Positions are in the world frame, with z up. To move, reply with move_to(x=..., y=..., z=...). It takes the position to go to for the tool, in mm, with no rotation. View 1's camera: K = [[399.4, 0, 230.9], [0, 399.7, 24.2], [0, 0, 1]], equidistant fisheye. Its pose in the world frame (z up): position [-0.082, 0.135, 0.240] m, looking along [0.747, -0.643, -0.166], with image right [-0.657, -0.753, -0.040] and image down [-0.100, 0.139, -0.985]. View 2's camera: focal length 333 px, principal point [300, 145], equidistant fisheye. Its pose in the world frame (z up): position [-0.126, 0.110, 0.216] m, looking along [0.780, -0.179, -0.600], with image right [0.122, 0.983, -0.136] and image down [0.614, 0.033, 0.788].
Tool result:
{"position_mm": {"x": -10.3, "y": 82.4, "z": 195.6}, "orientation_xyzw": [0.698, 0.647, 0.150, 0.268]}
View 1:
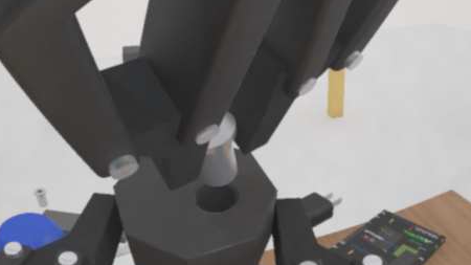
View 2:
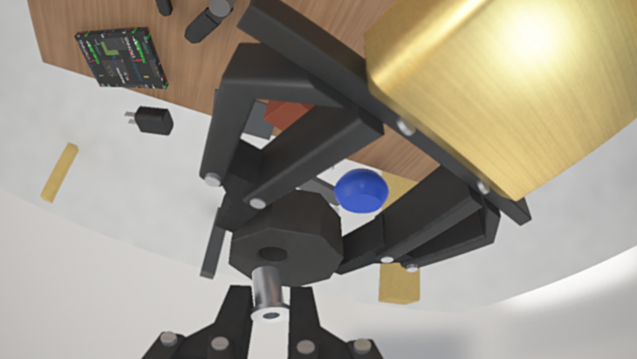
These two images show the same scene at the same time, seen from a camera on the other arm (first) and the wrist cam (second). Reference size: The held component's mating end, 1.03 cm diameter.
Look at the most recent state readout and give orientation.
[0.698, 0.647, 0.150, 0.268]
